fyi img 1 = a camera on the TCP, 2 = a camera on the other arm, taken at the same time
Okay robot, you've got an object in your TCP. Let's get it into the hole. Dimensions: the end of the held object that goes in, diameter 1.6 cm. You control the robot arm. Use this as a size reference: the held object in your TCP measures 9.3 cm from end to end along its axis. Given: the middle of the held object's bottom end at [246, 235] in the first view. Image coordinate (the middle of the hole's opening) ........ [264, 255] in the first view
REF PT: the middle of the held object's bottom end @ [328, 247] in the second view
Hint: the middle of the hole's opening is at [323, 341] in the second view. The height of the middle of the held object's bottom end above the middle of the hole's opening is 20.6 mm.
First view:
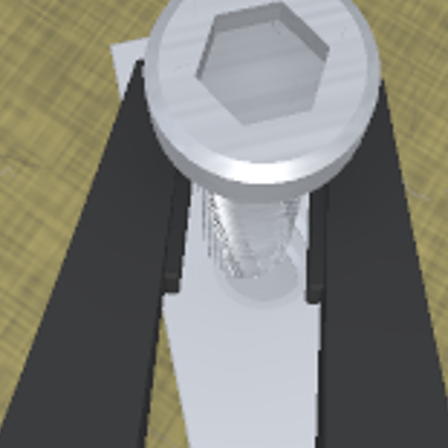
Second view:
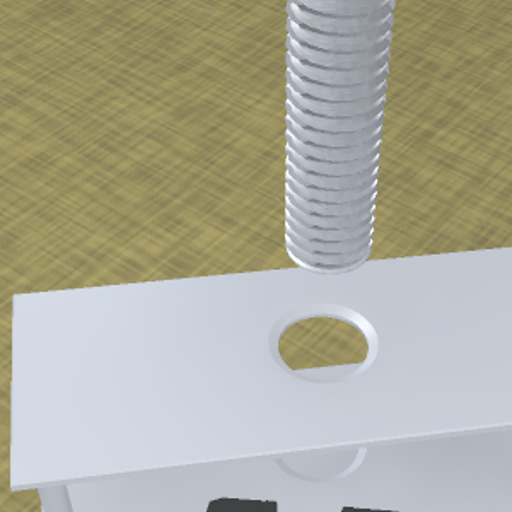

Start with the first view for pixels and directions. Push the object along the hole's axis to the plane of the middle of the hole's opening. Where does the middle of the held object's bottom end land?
[244, 255]
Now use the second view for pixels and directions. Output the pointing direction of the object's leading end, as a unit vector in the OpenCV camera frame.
[-0.04, 0.64, 0.77]
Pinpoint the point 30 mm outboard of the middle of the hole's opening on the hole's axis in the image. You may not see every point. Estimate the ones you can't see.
[329, 220]
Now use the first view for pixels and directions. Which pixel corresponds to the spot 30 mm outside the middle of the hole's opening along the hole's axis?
[269, 224]
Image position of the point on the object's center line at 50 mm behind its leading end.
[253, 166]
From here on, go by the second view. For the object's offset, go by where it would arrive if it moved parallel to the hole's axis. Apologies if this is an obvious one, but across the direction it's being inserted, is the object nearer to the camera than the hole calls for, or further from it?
further
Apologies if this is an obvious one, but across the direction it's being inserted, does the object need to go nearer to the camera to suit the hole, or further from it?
nearer
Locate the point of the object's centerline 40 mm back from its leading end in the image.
[338, 45]
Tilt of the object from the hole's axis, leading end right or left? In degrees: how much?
0°
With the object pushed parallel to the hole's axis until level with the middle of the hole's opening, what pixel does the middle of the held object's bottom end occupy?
[324, 327]
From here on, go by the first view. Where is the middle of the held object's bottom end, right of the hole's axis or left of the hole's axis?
Left
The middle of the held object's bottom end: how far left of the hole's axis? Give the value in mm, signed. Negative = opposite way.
3.9
